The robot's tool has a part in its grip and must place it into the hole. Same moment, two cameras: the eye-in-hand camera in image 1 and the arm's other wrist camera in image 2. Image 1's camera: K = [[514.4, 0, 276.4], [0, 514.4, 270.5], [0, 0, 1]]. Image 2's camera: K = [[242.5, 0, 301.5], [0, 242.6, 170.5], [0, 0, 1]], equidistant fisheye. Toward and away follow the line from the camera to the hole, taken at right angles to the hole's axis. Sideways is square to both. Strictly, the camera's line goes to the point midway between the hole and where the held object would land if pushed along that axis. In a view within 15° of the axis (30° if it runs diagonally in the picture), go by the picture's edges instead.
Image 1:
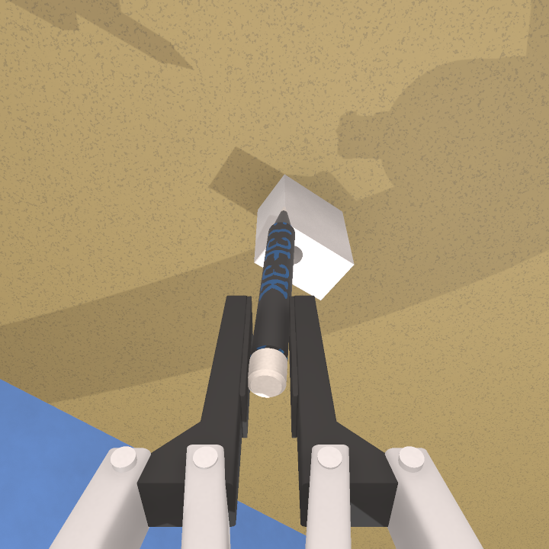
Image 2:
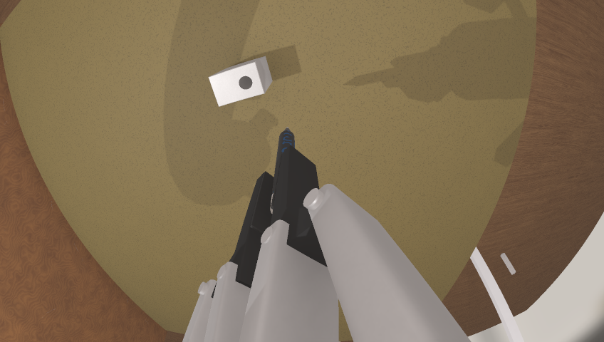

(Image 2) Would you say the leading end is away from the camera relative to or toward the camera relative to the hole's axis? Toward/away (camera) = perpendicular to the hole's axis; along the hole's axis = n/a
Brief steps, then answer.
Image 2: leading end at (287, 127), hole at (245, 82)
Image 1: leading end at (284, 207), hole at (291, 255)
Let g be the gap along the axis, d the offset away from image 2's camera, and s the offset to the right in image 2
s ≈ 43.2 mm
In image 2 it looks -1.3 mm out along the axis: 0.29 g + 0.89 d - 0.36 s = -1.3
In image 1 it looks -18.2 mm out along the axis: 0.54 g - 0.14 d - 0.83 s = -18.2
Solving: g = 34.0 mm, d = 4.9 mm
So: Away

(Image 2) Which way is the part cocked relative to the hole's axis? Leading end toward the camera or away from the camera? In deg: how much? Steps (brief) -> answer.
If it were straight, the part would be seen about 22° from end-on
It's seen about 19° from end-on
Its back end leans 22 - 19 = 3° toward the camera, so its leading end points away from the camera
So: 3° away
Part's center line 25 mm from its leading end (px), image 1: (280, 241)
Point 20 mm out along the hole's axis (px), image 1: (292, 278)
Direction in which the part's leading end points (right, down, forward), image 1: [0.06, -0.56, 0.82]
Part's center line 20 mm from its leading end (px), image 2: (286, 137)
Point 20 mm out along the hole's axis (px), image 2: (239, 88)
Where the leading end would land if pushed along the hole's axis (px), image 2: (289, 112)
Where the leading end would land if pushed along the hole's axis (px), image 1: (283, 171)

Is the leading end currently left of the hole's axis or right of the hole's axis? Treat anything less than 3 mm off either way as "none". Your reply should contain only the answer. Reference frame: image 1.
none

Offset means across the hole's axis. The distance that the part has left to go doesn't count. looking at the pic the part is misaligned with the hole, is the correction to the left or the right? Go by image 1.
to the right

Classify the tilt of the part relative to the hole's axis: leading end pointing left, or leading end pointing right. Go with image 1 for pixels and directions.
Right
